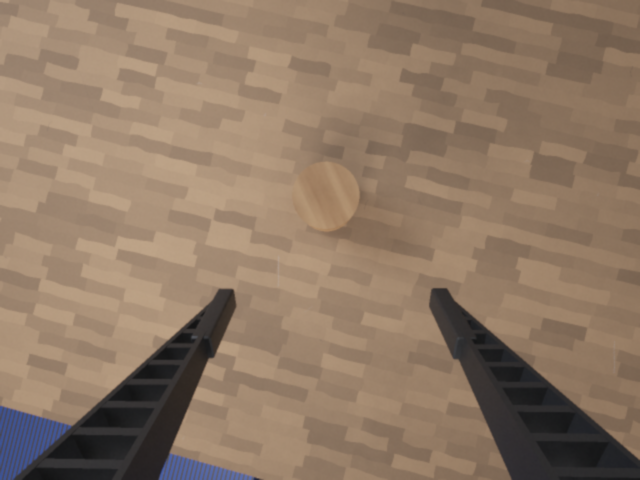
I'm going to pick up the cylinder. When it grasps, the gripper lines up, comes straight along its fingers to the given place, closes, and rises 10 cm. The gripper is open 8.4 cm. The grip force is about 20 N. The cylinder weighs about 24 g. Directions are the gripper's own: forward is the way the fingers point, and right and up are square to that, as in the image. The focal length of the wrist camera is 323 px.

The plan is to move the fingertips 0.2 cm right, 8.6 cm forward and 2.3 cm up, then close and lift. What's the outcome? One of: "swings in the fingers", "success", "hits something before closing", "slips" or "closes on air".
success
